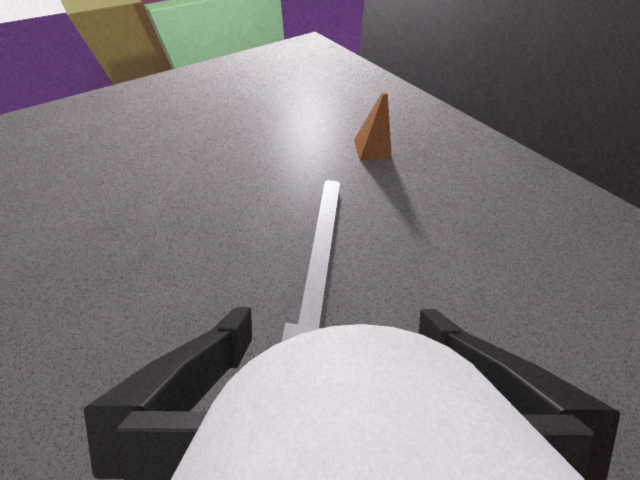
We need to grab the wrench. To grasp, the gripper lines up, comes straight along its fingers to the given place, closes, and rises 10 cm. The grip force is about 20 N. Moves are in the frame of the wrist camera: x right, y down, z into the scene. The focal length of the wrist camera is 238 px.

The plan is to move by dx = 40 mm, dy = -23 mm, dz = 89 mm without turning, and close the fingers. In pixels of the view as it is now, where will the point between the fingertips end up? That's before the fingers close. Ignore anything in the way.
(371, 266)

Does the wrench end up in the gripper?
No.
